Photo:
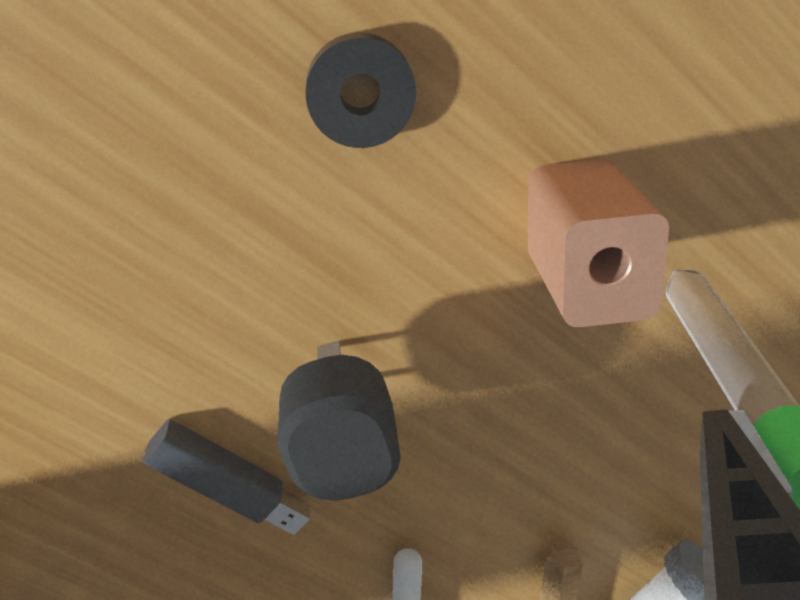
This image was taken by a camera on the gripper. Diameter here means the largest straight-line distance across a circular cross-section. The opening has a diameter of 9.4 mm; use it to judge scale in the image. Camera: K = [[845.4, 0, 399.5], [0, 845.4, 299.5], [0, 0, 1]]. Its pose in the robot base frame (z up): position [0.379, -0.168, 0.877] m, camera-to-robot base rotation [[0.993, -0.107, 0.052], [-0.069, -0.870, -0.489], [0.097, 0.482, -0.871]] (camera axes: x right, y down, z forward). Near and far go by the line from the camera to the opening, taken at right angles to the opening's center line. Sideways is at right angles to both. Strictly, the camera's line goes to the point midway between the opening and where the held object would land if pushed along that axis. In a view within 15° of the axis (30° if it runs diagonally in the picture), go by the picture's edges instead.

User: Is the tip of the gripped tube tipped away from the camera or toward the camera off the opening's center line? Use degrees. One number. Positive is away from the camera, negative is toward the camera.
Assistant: +7.3

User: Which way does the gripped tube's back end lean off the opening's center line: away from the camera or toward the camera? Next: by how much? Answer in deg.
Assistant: Toward, 7.3°

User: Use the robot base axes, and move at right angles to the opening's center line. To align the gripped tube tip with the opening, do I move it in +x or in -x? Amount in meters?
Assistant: -x, 0.012 m

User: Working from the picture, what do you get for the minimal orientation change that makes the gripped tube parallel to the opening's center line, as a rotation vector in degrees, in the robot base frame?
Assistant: [4, 7, 0]

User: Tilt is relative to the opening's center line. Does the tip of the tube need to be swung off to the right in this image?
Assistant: No.

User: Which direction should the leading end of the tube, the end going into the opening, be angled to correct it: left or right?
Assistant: left

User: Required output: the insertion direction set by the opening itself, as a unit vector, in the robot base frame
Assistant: [0.00, 0.00, -1.00]

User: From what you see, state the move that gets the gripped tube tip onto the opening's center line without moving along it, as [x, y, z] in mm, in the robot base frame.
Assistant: [-12.1, -1.0, 0.0]
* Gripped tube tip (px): [676, 274]
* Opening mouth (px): [609, 266]
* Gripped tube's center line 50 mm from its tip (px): [757, 395]
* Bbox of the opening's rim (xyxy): [589, 247, 630, 284]
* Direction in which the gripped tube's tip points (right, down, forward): [0.03, -0.43, 0.90]
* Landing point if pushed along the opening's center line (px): [662, 256]
